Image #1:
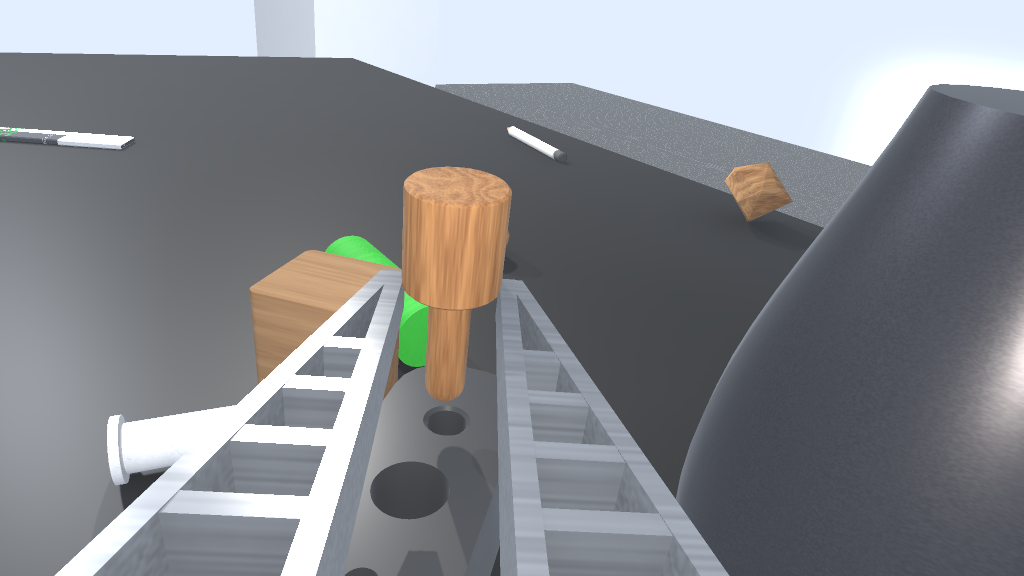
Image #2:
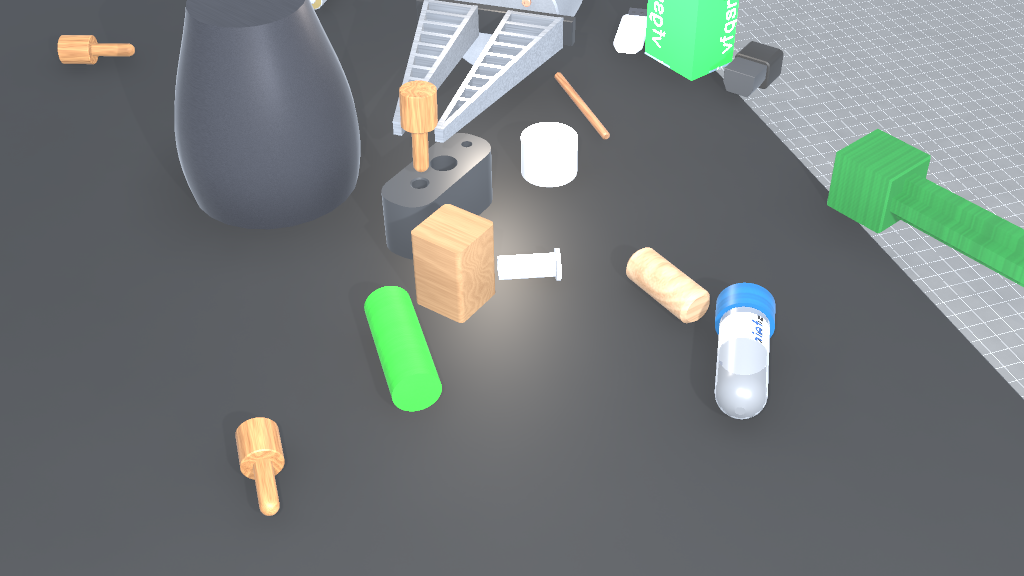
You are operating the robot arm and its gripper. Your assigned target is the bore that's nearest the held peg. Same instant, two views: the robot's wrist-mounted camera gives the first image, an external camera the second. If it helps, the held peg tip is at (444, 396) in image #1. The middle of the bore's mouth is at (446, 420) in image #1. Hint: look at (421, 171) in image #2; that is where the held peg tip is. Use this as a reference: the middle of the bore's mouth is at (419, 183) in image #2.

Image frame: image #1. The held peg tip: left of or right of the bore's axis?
left

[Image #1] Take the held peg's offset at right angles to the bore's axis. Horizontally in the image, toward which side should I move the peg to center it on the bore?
The right.

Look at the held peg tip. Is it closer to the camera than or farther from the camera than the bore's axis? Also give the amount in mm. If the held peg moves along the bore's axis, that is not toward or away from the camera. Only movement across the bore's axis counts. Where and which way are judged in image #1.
closer, 1.1 mm

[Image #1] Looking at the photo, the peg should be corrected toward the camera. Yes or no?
No

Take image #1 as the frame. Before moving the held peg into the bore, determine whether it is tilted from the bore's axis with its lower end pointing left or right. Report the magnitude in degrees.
0 degrees

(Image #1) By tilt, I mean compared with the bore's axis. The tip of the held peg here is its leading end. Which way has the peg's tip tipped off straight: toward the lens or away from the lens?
Away from the lens, by 3°.
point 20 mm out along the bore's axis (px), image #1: (453, 335)
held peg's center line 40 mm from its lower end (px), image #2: (418, 96)
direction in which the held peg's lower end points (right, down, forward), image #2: [-0.01, 0.80, 0.59]
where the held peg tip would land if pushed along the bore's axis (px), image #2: (422, 182)
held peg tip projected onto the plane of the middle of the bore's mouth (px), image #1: (442, 423)
